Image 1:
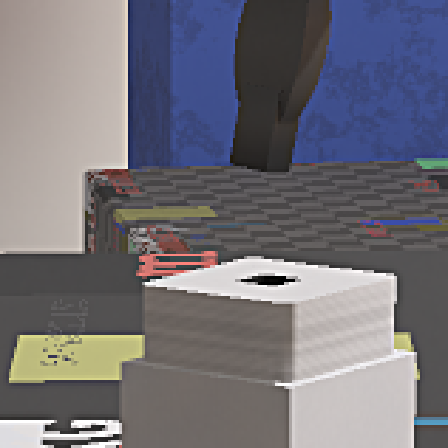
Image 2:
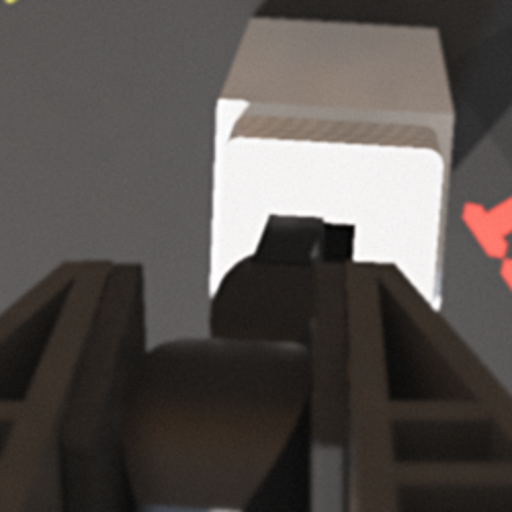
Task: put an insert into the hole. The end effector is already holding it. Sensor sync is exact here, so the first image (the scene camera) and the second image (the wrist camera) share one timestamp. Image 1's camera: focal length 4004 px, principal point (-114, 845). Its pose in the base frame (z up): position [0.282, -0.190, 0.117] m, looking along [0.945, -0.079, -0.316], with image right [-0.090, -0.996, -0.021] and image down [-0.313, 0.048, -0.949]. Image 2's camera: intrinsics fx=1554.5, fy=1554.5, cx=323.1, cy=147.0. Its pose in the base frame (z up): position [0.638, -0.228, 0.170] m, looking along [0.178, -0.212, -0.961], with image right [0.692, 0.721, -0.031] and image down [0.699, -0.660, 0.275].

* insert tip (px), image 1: (259, 168)
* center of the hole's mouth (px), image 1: (269, 280)
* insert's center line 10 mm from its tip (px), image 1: (277, 64)
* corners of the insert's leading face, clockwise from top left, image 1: (228, 164), (252, 164), (289, 173), (265, 172)
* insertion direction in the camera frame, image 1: [0.02, 0.95, 0.32]
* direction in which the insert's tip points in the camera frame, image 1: [-0.15, 0.95, 0.27]
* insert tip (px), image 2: (297, 238)
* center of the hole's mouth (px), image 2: (327, 247)
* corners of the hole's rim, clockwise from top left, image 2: (301, 220), (355, 224), (352, 274), (299, 271)
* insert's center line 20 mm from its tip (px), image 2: (249, 378)
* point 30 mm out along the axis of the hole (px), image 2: (314, 399)
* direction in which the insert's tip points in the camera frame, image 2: [0.14, -0.40, 0.90]
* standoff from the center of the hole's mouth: 12 mm
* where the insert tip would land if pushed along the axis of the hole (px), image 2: (303, 191)
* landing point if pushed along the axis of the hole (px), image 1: (258, 289)
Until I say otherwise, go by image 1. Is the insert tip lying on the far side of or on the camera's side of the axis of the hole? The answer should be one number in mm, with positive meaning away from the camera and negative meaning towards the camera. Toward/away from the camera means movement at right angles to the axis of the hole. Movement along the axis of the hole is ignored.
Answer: -5
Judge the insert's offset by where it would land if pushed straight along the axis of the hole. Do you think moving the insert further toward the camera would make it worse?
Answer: Yes
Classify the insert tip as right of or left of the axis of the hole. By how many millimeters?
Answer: 1 mm left
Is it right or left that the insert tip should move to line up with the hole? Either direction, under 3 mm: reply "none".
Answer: none
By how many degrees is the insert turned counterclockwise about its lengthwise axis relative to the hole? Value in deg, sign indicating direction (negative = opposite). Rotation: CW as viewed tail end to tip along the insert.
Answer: +3
